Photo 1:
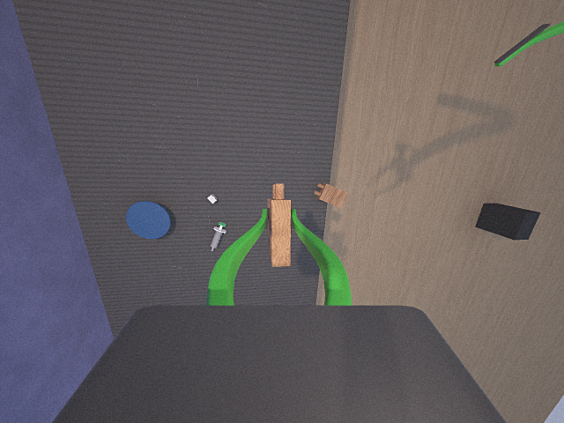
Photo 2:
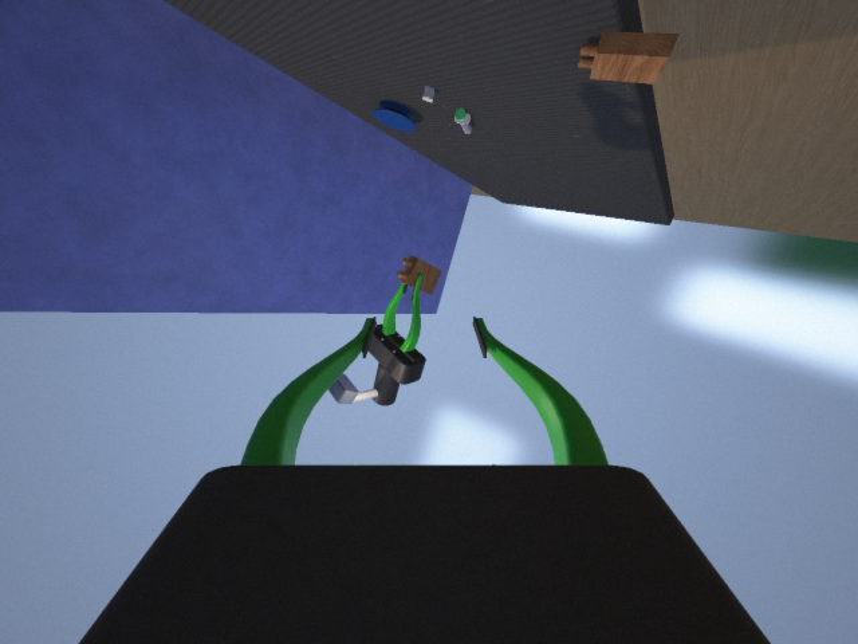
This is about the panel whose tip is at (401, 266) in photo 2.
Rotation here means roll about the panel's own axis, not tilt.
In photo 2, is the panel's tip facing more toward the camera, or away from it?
Toward
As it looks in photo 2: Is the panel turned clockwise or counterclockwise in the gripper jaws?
Counterclockwise
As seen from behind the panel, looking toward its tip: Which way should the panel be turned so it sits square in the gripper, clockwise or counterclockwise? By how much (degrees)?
Counterclockwise, 8.4°
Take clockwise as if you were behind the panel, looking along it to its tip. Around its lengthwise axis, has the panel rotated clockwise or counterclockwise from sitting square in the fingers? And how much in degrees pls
Clockwise, 8.4°
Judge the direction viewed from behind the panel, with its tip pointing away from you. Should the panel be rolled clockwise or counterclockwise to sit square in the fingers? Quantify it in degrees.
Counterclockwise, 8.4°
